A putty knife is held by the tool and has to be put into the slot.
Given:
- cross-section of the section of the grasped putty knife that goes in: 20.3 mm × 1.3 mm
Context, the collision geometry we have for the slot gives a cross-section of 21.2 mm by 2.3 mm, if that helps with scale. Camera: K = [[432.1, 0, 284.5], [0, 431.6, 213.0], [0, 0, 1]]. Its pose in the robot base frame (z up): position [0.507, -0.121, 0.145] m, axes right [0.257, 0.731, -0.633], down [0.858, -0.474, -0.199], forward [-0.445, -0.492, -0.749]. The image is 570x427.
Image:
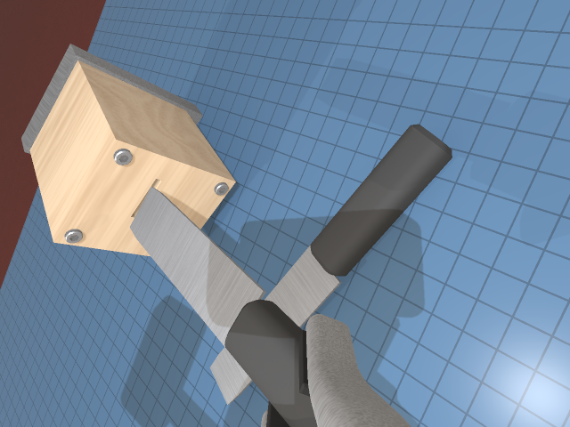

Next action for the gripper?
Tilt the putty knife's back end 10° to the left and 10° further from the camera, pivoting on its tip. Turn it 3° anticlockwise, as seen from its back end. Shift the putty knife 3.0 mm to the right and 5.8 mm further from the camera. Then guide it straight in.
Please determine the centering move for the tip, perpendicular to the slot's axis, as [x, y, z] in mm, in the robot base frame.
[0.6, -1.6, -6.3]
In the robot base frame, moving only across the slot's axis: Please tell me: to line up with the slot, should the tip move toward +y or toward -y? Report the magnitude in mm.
1.6 mm -y
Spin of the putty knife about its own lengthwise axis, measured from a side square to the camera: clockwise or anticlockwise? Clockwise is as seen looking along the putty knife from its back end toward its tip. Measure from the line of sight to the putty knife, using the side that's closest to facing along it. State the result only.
Anticlockwise
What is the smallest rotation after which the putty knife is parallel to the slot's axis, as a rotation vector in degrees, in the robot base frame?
[0, 1, -14]
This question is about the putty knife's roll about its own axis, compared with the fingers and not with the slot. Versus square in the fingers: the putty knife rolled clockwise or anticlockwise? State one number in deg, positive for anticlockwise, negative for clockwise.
-10
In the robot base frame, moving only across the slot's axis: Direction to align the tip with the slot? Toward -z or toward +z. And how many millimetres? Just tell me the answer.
6.3 mm -z
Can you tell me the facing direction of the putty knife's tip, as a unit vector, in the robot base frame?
[-0.83, -0.56, -0.01]
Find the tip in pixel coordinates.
(141, 207)
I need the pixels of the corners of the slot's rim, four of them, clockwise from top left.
(156, 179), (161, 180), (135, 218), (131, 217)
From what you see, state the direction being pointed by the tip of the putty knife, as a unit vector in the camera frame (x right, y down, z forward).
[-0.62, -0.44, 0.65]
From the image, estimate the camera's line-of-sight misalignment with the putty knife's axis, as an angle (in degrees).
35
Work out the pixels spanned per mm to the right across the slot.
2.5
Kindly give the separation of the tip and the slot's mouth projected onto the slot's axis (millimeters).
9.2
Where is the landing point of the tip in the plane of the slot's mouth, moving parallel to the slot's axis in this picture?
(134, 192)
